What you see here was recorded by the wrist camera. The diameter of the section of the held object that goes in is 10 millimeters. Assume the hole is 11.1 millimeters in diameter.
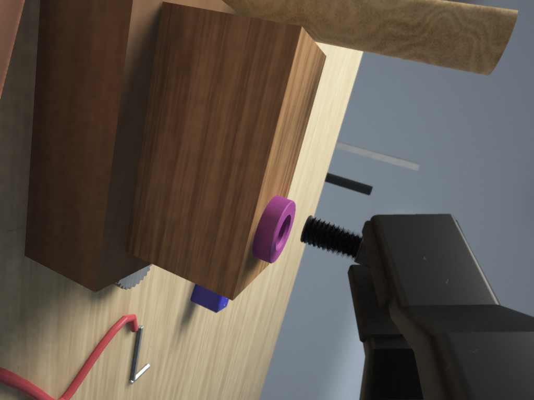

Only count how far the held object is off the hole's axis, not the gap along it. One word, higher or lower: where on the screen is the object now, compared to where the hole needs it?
higher

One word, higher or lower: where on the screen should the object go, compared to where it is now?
lower

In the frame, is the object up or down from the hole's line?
It's up from the line in the frame.
